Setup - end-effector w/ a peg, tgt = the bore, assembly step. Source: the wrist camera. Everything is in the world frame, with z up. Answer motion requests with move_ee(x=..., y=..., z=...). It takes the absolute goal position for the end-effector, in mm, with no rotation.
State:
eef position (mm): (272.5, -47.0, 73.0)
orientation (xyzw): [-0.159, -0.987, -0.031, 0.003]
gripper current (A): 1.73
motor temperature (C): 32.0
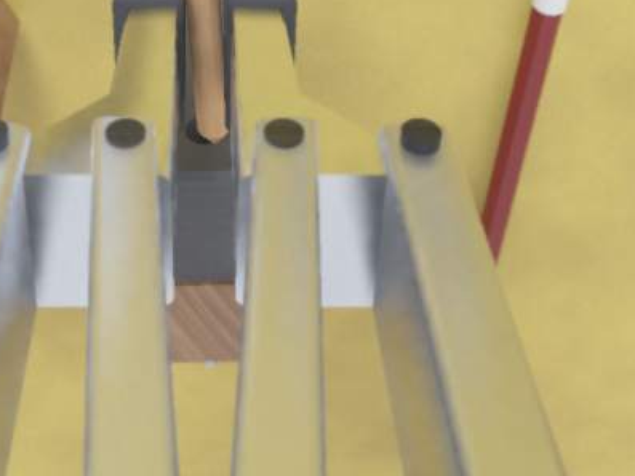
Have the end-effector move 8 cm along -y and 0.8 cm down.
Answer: move_ee(x=272.5, y=-127.0, z=65.0)
